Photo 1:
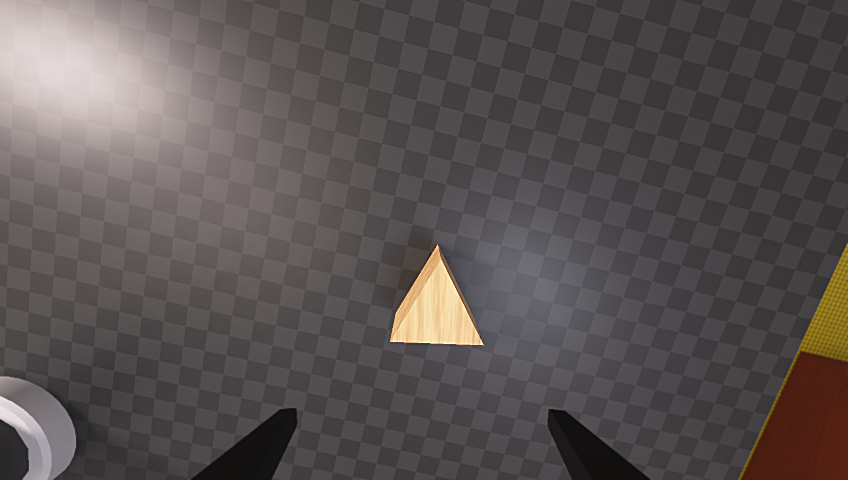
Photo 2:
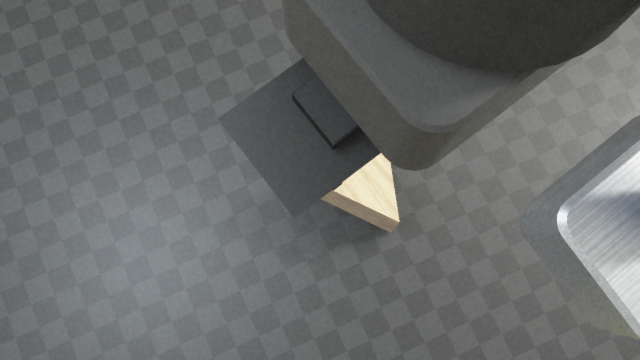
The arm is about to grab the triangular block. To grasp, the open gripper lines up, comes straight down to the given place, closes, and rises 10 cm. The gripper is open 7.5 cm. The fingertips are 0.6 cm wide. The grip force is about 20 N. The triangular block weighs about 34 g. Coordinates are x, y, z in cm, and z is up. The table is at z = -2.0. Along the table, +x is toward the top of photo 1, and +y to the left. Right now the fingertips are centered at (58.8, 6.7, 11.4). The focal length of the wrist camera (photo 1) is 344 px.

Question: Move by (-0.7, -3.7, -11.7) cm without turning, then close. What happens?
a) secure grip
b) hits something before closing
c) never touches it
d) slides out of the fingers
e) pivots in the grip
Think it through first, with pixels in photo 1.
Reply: Open fingertips: (421, 301) and (539, 301)
Their height above the table: 1.7 cm
Way in: a finger hits the triangular block at (418, 321).
Answer: b

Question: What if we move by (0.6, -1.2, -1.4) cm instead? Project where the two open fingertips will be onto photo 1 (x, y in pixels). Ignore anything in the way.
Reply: (346, 373) and (569, 374)

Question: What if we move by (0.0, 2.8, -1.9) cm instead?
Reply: (238, 379) and (450, 380)

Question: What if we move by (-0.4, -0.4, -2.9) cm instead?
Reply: (334, 373) and (530, 373)
